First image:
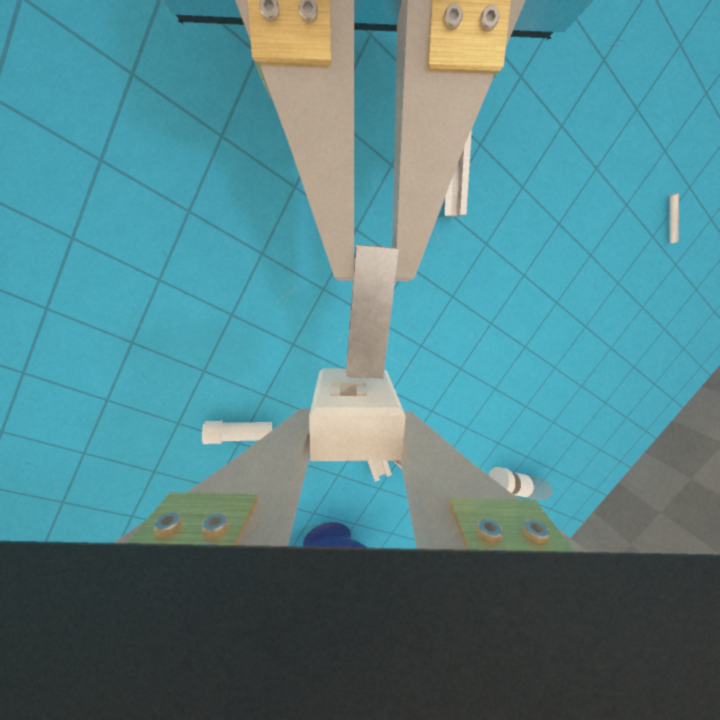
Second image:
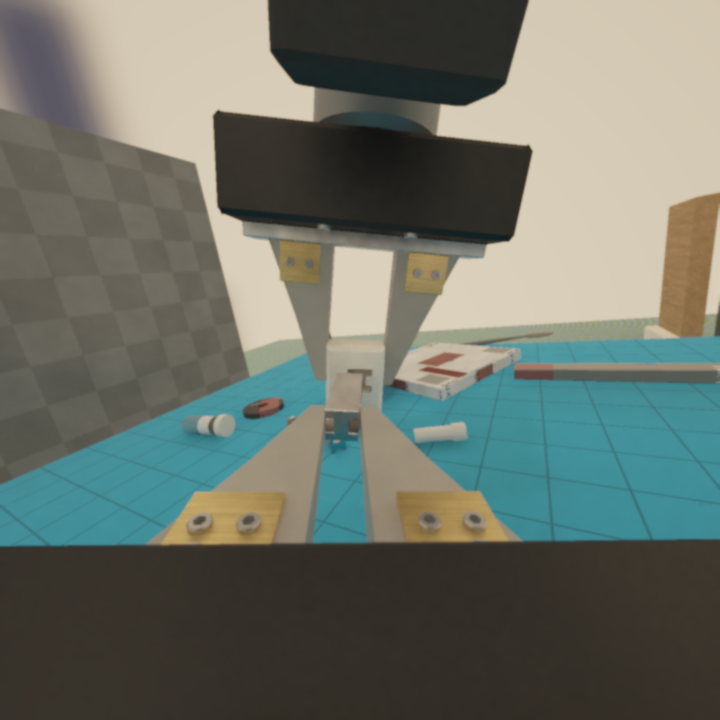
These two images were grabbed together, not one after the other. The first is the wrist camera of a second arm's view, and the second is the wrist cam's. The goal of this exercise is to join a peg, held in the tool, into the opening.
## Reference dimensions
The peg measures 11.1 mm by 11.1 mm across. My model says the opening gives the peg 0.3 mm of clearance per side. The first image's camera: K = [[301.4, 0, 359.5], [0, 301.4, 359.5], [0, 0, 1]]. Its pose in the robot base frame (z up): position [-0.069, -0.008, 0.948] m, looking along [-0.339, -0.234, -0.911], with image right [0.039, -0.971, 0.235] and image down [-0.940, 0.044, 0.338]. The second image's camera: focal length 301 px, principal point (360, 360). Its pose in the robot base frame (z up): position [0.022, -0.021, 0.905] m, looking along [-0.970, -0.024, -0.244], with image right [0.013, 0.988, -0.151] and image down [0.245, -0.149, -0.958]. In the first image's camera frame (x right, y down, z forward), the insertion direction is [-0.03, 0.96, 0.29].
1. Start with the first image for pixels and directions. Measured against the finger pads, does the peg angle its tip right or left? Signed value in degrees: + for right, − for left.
-5
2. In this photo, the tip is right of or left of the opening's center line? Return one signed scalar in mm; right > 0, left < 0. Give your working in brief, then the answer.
Tip at (363, 372), opening at (348, 388)
Gap along the axis ≈ 5.8 mm
Pushed straight in, it lands at (363, 389)
Its miss has a component of 14.4 px right
Scale that way ≈ 3.09 px/mm
Offset = 14.4 / 3.09 = 4.7 mm
Final answer: +4.7
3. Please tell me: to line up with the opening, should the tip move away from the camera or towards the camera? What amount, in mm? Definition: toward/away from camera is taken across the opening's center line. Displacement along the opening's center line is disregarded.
away, 0.1 mm
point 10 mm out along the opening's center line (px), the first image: (349, 359)
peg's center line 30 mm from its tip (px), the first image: (373, 274)
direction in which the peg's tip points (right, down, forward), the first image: [-0.09, 0.95, 0.30]
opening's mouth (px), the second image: (359, 380)
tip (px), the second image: (349, 384)
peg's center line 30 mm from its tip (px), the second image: (343, 415)
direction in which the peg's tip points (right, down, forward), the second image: [0.04, -0.28, 0.96]
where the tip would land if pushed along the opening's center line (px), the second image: (349, 380)
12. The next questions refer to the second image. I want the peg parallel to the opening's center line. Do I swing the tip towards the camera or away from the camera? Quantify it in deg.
towards, 1°
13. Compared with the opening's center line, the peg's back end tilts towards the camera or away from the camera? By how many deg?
towards, 1°
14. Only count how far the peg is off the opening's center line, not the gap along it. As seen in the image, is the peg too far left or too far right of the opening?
Too far left
